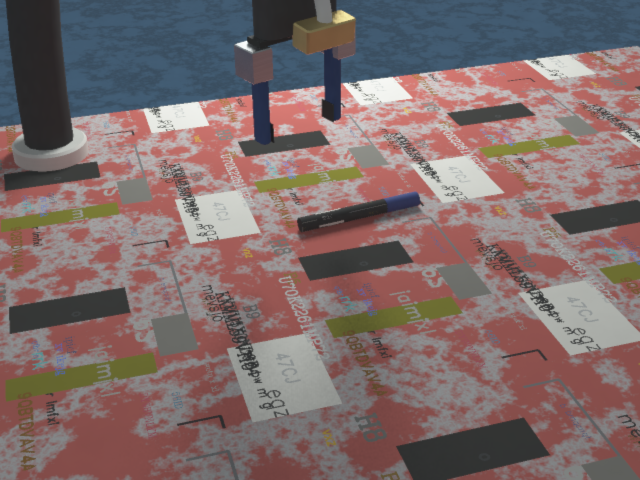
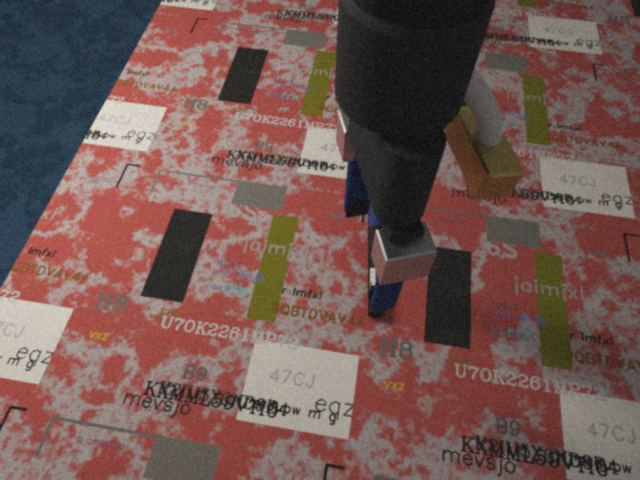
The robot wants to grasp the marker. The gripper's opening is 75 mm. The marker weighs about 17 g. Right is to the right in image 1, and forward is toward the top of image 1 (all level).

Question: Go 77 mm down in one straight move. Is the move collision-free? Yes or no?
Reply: Yes
